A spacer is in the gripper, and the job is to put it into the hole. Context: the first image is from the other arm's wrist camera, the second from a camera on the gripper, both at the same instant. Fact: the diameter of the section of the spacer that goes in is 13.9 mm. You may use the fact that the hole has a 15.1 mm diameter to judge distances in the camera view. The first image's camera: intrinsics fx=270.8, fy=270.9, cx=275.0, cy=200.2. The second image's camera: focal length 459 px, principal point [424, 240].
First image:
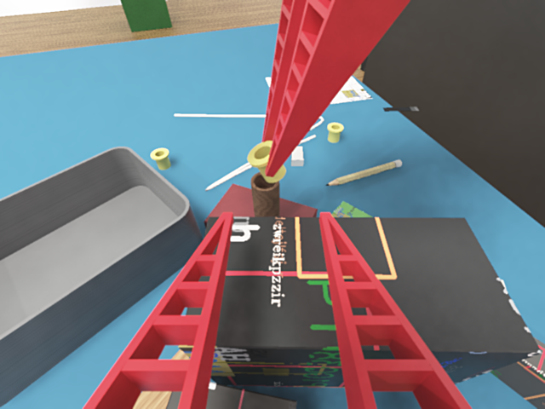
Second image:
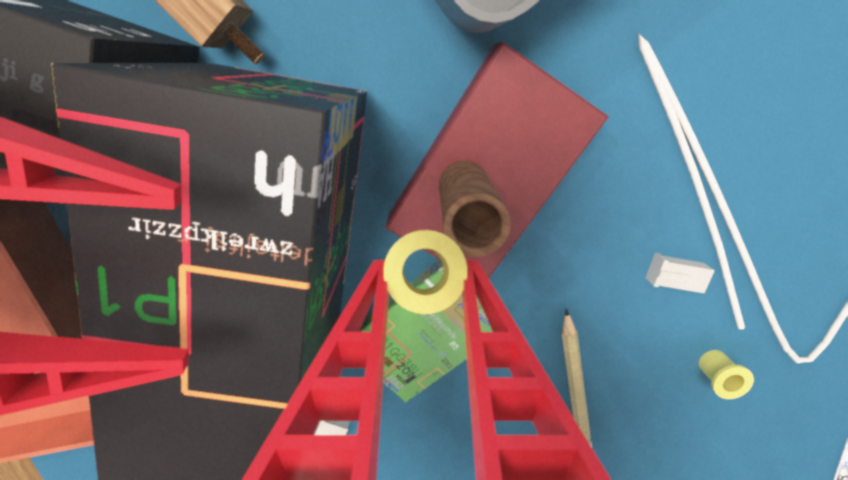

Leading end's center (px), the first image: [275, 173]
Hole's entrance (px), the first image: [265, 180]
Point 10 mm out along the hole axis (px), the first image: [264, 169]
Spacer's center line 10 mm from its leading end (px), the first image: [268, 162]
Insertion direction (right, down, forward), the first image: [0.02, 0.67, 0.74]
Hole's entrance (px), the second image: [477, 226]
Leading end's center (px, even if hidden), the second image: [423, 268]
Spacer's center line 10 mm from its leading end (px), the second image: [424, 270]
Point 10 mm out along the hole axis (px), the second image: [480, 237]
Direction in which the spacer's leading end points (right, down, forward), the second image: [-0.03, 0.02, 1.00]
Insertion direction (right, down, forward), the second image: [0.00, -0.36, 0.93]
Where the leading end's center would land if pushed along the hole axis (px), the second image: [423, 241]
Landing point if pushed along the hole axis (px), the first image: [275, 196]

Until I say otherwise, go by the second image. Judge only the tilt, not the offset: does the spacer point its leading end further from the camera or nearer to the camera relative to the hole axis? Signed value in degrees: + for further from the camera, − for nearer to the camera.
+22

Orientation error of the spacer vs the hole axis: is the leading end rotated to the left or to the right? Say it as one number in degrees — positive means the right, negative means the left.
-5

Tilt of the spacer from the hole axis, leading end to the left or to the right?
Left

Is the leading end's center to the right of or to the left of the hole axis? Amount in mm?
17 mm left

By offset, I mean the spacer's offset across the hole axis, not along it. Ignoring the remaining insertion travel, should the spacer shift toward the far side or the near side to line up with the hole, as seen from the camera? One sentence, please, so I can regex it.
It should shift toward the near side.
